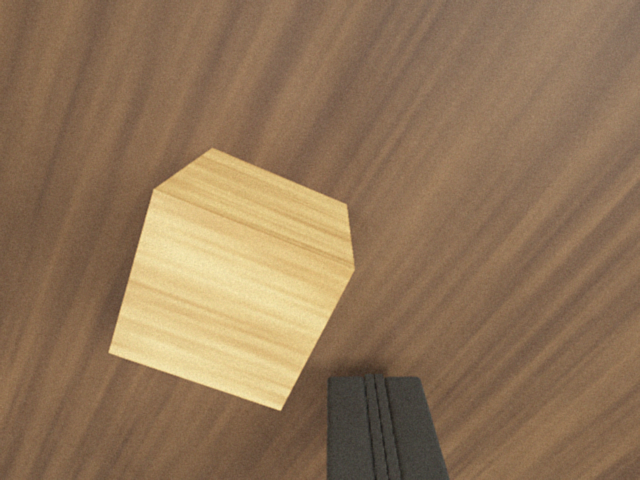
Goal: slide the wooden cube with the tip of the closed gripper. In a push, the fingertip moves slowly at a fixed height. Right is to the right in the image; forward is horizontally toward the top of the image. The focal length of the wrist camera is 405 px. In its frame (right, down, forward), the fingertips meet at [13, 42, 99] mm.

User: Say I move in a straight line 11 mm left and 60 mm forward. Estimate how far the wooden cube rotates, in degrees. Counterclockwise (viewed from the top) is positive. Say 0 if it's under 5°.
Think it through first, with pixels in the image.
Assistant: The push goes from [371, 410] to [329, 170].
In the image, it goes mostly up.
The center of mass is at [243, 268]. Projected to the push's height, it's at [250, 252].
The push's line passes right of the center of mass.
Pushing up, right of the center of mass, turns it counterclockwise.
Answer: 28
